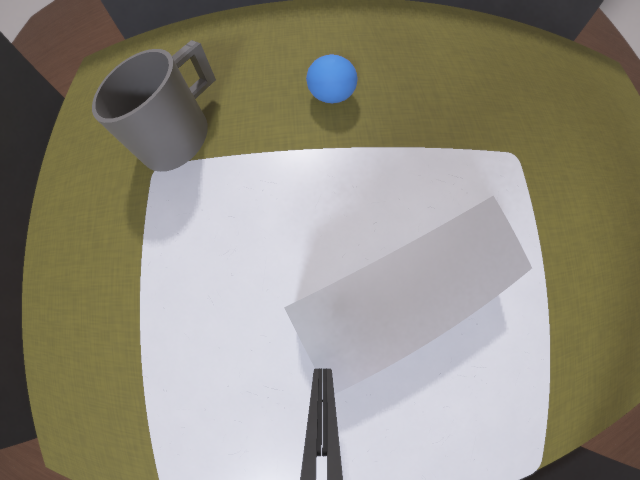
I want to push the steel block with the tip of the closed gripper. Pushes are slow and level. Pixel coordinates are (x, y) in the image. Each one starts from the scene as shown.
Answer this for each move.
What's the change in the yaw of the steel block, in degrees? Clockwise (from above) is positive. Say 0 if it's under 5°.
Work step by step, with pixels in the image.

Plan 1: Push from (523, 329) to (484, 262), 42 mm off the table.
Center of mass: (413, 291)
Looking along the push, its line passes 47 mm right of the center of mass.
Pushing on the right turns it counterclockwise.
Answer: -14

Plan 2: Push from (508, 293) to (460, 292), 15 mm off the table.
Center of mass: (413, 291)
Looking along the push, its line passes 2 mm right of the center of mass.
The fingertip meets that side 59° from head-on, so it slides along it, and the force ends up right of the center of mass.
That turns it counterclockwise.
Answer: -7
